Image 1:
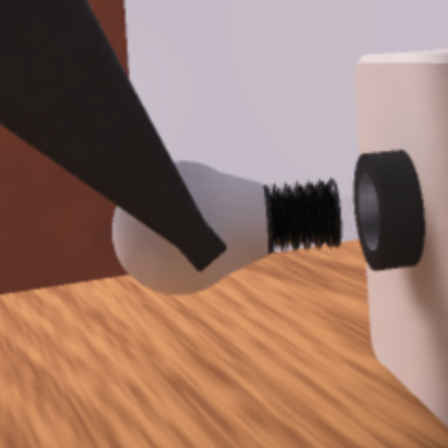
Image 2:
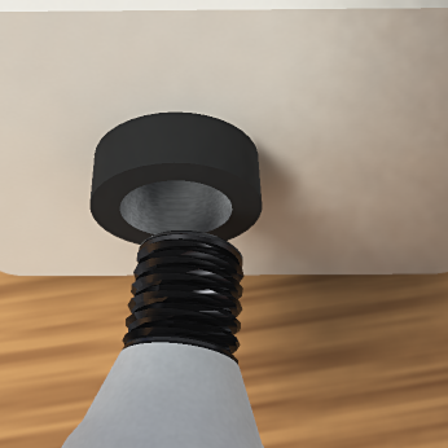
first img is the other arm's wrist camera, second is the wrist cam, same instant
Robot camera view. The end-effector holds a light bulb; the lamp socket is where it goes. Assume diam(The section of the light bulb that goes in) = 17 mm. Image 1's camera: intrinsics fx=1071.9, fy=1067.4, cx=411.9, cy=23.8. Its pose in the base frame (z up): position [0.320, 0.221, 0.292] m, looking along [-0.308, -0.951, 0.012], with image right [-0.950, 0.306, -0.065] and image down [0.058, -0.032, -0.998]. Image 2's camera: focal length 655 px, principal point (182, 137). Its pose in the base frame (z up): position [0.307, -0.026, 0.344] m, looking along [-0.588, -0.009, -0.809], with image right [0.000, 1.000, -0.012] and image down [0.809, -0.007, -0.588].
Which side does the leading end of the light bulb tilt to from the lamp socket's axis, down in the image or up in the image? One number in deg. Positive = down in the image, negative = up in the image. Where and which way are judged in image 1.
+1
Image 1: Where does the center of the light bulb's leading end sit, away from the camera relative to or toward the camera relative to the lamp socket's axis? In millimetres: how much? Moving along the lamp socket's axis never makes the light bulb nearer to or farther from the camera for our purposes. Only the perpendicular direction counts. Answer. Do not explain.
Toward, 2.5 mm
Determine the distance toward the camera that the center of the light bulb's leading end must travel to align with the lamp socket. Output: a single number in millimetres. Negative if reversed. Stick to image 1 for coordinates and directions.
-2.5
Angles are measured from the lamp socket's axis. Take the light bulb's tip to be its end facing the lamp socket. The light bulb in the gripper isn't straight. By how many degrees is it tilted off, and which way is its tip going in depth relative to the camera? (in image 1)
6°, tip toward the camera
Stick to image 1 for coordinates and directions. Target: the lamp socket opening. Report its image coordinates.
(368, 211)
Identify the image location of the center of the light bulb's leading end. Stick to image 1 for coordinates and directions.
(336, 212)
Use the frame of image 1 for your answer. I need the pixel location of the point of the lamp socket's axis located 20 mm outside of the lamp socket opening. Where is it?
(286, 221)
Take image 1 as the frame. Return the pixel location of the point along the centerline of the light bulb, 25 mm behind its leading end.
(229, 222)
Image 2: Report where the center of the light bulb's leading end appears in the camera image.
(190, 254)
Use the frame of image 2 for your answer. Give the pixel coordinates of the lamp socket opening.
(176, 210)
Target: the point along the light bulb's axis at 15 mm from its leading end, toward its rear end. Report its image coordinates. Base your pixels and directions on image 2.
(180, 349)
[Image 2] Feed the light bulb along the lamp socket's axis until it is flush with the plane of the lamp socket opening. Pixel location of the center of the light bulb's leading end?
(190, 207)
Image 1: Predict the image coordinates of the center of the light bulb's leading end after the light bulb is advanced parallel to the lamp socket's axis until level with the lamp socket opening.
(371, 208)
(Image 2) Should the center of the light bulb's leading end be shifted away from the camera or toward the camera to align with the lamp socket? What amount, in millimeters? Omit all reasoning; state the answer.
Away, 1.1 mm
